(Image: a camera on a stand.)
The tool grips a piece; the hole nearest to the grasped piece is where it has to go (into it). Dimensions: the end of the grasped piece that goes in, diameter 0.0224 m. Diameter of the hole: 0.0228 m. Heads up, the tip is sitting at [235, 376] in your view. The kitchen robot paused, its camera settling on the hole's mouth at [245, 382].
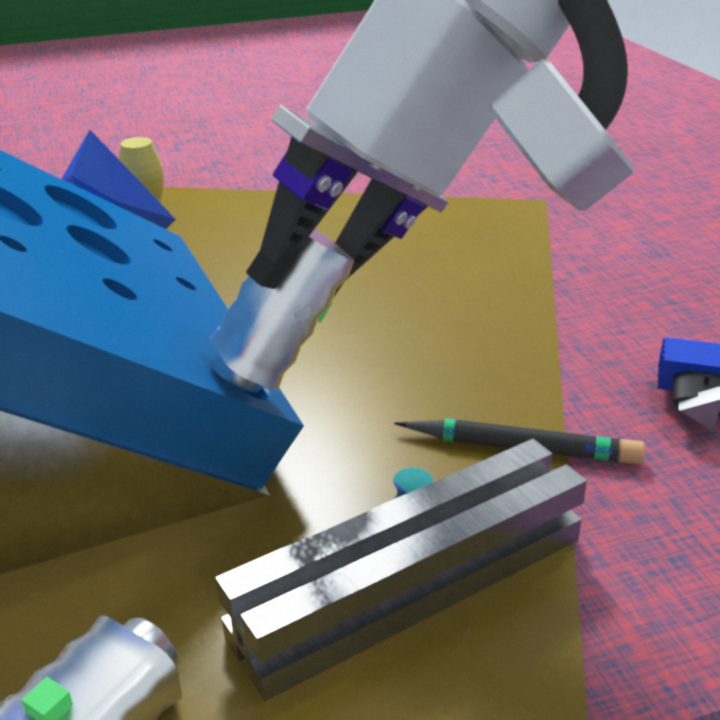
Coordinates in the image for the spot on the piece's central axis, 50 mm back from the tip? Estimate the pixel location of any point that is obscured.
[299, 270]

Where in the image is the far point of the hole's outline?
[249, 374]

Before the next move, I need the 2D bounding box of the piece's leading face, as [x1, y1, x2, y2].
[211, 361, 258, 392]

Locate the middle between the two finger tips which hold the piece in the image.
[290, 288]

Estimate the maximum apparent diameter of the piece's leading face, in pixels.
53 px

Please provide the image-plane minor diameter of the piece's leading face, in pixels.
15 px

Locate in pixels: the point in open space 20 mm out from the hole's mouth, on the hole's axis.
[271, 342]

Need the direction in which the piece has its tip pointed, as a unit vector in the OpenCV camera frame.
[-0.53, 0.83, 0.20]

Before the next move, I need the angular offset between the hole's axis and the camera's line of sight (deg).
72°

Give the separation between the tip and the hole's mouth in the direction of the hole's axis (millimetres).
2.2 mm

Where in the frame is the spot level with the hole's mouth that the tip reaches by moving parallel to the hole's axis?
[232, 381]

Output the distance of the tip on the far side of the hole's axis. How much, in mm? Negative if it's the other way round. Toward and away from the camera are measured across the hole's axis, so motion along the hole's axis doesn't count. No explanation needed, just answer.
-8.3

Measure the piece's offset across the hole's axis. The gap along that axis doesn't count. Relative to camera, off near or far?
Near

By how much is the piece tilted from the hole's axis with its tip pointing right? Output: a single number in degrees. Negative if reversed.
1
